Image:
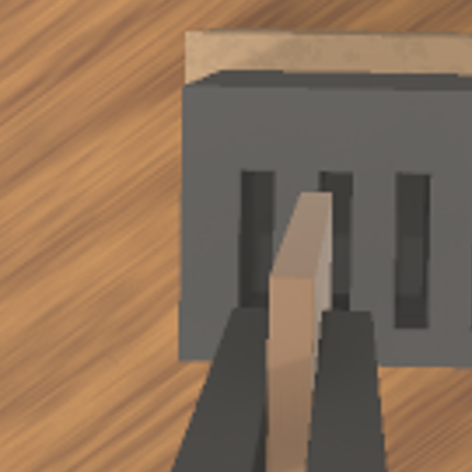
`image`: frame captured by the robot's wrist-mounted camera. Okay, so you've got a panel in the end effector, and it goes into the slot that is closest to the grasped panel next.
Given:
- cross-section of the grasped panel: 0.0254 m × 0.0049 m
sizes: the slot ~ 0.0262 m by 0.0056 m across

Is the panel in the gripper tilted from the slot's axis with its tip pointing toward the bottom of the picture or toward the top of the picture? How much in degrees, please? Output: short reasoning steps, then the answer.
Tip at (315, 274)
50 mm back along its center line: (292, 386)
If it were straight, that would be at (292, 385)
The difference has a component of 0.2 px toward the bottom of the picture
At about 9.1 px/mm, that's 0.2 / 9.1 = 0.0 mm
Its back end leans asin(0.0 / 50) = 0° that way
Final answer: 0°
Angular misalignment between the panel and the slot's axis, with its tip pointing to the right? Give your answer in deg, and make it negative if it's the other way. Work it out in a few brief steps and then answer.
Tip at (315, 274)
50 mm back along its center line: (292, 386)
If it were straight, that would be at (292, 385)
The difference has a component of 0.1 px to the right
At about 9.16 px/mm, that's 0.1 / 9.16 = 0.0 mm
Its back end leans asin(0.0 / 50) = 0° that way
Final answer: 0
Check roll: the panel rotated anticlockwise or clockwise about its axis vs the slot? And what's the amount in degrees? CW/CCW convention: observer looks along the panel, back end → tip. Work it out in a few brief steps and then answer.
Across its tip, its midline runs from (299, 273) to (331, 274)
Matched to the slot, that would run from (299, 273) to (331, 274)
So it's rolled about 0°
Final answer: 0°
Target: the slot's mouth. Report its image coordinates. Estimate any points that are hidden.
(334, 249)
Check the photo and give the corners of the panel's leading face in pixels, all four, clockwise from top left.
(301, 192), (332, 192), (329, 356), (298, 355)
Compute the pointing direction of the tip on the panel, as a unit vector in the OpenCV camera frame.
[0.01, -0.02, 1.00]
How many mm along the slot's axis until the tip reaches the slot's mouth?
Hard to tell from nearly end-on: probably 0 to 19 mm. A look from the side would help.
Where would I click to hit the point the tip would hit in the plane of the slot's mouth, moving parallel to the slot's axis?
(320, 252)
